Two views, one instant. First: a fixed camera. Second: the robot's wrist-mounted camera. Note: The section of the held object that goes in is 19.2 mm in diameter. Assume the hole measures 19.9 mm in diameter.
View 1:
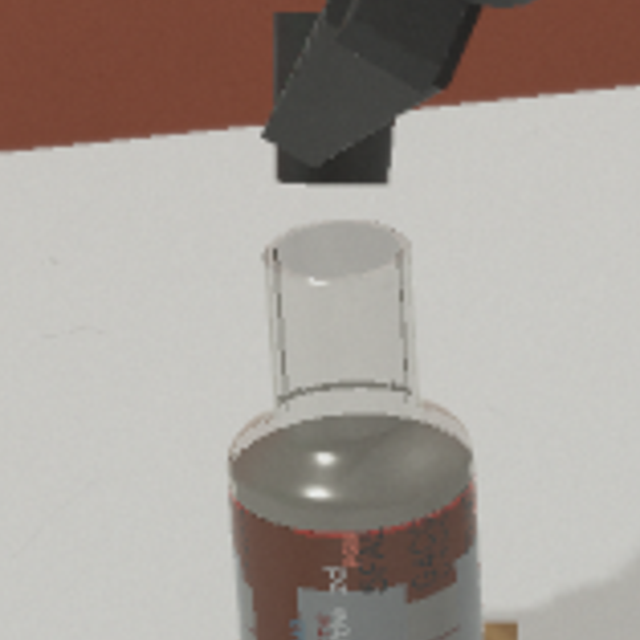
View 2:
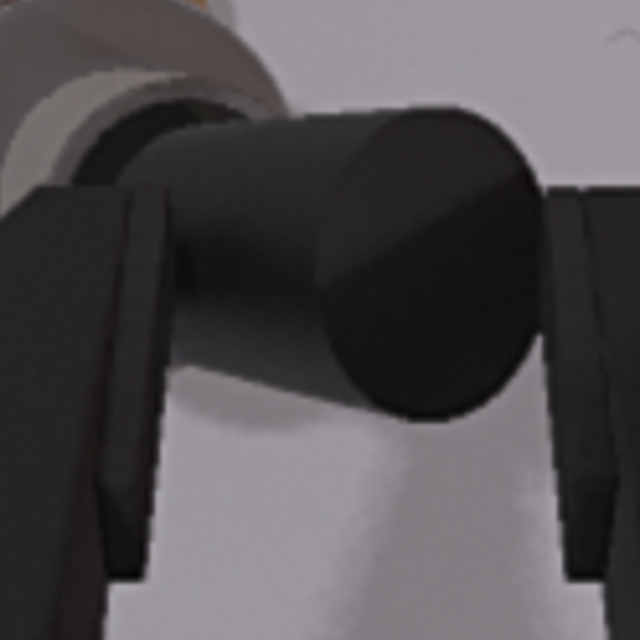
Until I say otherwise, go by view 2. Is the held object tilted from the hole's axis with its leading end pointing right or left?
left
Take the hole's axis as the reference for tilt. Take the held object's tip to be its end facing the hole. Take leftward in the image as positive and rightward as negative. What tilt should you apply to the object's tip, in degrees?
-23°
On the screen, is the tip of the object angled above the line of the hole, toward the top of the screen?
No
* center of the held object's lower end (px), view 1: [332, 183]
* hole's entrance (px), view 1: [336, 249]
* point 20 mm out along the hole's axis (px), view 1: [329, 133]
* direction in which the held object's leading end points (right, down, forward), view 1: [-0.04, 1.00, 0.03]
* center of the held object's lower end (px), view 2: [201, 245]
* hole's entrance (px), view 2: [186, 223]
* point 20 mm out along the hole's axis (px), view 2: [246, 250]
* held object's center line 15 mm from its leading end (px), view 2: [329, 255]
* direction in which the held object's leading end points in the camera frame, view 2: [-0.64, -0.04, 0.77]
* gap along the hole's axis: 12 mm
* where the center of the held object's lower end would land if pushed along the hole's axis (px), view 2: [168, 229]
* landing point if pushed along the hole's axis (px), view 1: [336, 253]
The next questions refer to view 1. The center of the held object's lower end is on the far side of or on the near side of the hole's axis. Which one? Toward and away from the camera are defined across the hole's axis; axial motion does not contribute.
near side
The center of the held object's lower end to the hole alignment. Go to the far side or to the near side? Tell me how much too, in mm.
1 mm to the far side
